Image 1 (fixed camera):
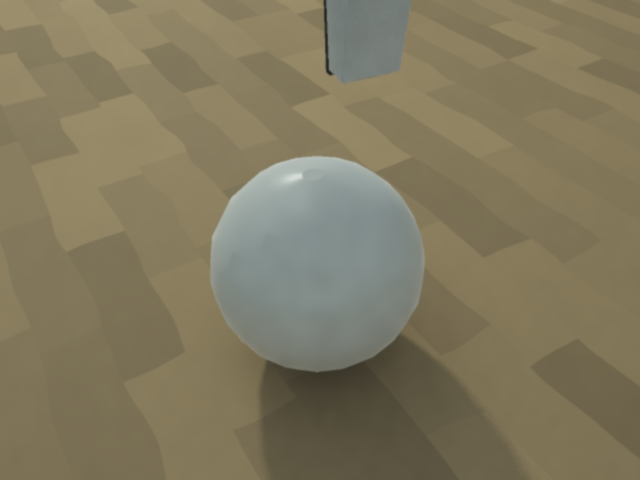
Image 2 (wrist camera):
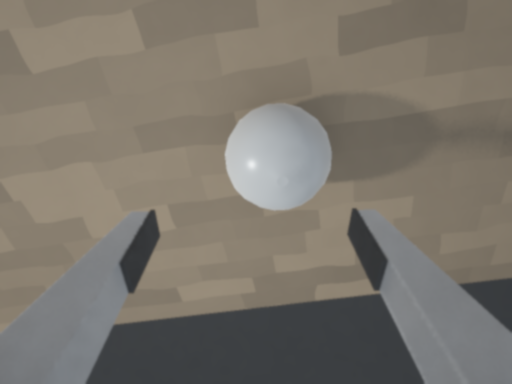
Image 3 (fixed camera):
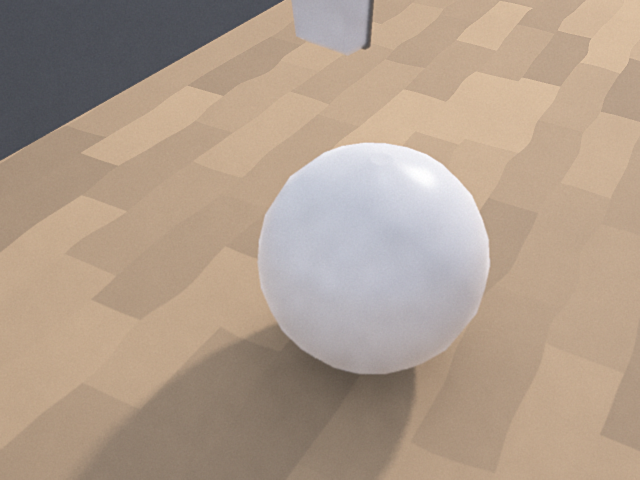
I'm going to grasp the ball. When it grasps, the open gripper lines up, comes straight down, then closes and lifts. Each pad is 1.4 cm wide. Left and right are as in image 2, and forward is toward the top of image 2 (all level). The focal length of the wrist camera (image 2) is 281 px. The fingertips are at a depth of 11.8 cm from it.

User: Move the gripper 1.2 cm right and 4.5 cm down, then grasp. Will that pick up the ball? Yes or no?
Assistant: No

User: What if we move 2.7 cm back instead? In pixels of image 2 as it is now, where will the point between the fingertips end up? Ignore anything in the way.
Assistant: [254, 270]

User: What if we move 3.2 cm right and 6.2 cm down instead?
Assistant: [306, 163]

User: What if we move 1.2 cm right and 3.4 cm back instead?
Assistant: [279, 279]

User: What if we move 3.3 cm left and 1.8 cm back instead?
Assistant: [180, 255]
